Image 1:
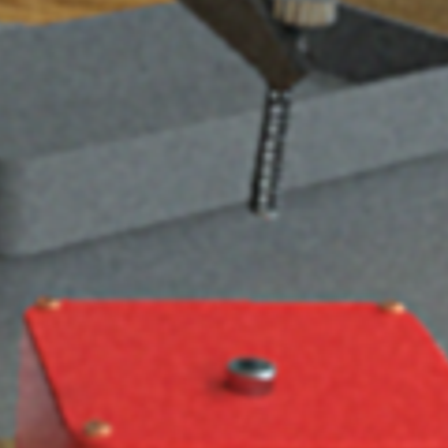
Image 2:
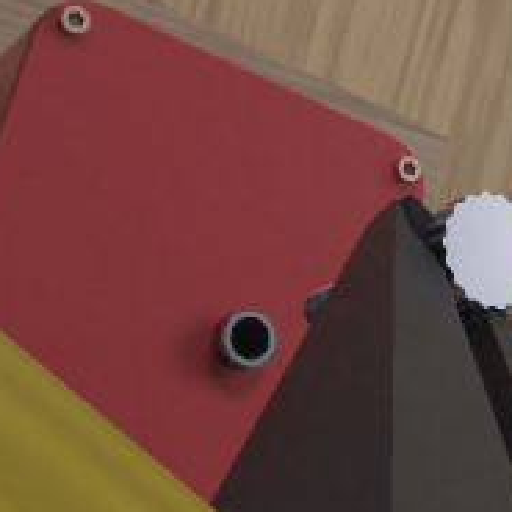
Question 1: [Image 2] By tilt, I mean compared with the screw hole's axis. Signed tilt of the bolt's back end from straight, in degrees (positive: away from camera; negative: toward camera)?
+3°
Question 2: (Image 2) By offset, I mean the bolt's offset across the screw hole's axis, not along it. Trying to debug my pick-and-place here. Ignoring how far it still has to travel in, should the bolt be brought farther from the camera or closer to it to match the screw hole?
Farther
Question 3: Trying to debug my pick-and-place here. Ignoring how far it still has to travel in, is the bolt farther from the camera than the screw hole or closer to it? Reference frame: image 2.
Closer
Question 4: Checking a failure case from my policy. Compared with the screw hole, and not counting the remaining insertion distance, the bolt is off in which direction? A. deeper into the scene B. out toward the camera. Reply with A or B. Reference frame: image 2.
B
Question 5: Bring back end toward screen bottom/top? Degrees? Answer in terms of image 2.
Toward screen bottom, 2°
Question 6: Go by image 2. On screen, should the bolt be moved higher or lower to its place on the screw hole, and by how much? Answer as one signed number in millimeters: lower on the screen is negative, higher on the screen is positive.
-1 mm
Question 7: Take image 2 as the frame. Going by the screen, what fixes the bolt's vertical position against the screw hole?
Bring it lower
